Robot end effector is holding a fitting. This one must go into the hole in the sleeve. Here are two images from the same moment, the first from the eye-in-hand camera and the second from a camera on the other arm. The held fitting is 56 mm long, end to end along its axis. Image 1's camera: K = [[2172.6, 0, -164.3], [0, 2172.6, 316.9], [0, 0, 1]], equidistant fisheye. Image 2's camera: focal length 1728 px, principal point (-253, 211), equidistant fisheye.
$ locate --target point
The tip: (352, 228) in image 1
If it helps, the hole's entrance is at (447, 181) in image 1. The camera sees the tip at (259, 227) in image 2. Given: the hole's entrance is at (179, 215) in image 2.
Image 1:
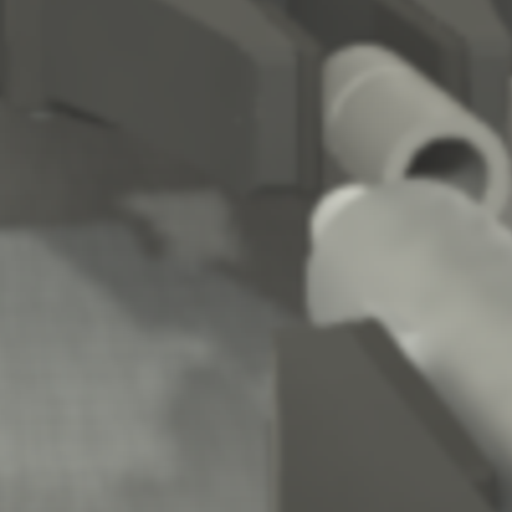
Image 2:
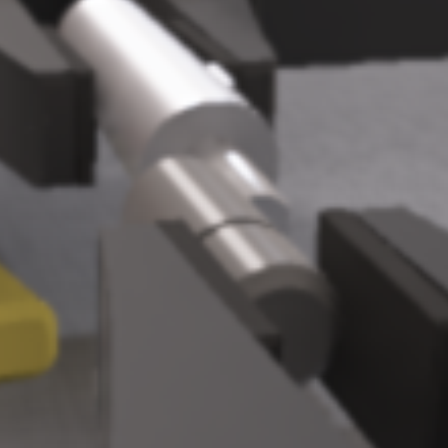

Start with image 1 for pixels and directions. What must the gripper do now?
Tilt the fitting's rear end 3° down in the image, pivoting on its tip. Move the fitting 0.74 cm right and 0.28 cm up in the image. Then slide it straight in.

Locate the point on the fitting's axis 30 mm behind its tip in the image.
(479, 351)

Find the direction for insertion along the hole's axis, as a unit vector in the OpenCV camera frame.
[-0.02, -0.32, 0.95]

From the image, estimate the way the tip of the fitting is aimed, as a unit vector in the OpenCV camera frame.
[-0.01, -0.27, 0.96]

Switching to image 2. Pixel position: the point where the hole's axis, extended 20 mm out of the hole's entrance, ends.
(120, 145)

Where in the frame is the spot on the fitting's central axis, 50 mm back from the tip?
(116, 58)

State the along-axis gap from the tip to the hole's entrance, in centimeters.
0.25 cm

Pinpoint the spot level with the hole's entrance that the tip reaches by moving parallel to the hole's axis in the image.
(268, 237)

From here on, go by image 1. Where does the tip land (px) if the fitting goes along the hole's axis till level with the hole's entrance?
(343, 218)

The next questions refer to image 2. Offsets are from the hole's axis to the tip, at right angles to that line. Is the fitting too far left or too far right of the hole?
right

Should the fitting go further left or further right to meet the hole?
left

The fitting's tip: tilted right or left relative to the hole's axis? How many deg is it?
0°
